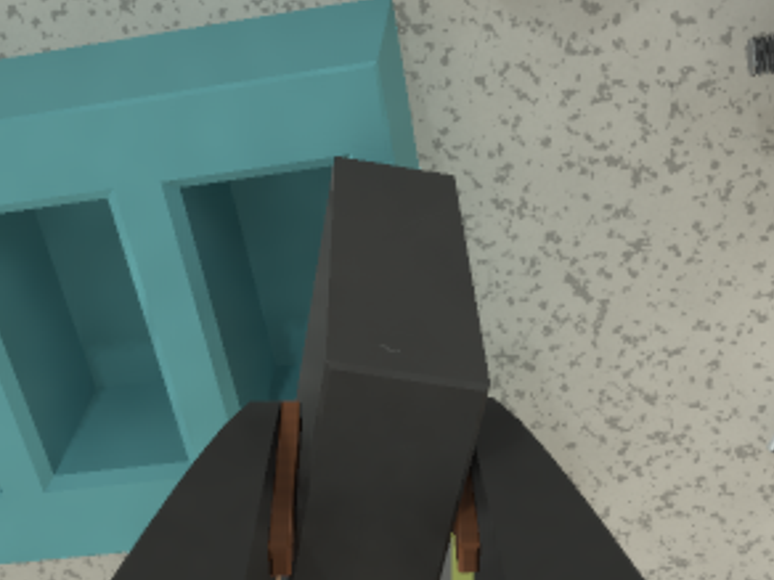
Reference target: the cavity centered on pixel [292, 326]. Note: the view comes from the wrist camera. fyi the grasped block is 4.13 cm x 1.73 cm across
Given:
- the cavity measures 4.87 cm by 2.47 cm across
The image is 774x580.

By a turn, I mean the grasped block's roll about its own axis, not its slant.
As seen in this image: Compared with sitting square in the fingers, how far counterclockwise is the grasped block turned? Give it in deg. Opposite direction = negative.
-10.6
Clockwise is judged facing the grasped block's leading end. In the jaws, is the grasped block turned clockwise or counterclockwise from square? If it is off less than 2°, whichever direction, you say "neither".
Counterclockwise
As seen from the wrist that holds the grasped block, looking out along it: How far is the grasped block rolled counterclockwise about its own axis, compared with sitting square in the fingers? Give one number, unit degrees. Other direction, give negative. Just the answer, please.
-10.6
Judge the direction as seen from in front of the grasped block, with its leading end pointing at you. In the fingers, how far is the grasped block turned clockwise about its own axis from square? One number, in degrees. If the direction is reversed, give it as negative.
-10.6
